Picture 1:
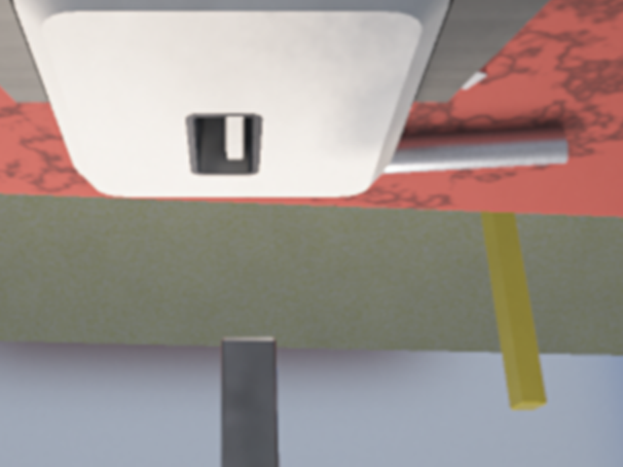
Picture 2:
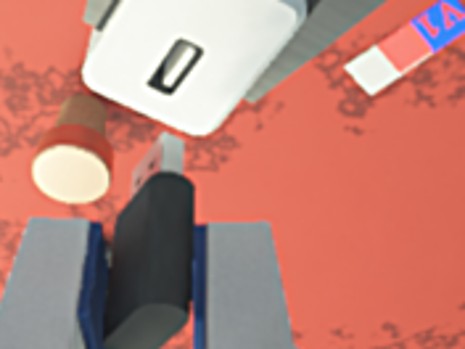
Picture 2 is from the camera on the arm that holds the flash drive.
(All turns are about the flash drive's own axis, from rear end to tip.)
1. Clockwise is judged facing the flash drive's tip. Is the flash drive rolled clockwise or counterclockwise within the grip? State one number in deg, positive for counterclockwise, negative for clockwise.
31
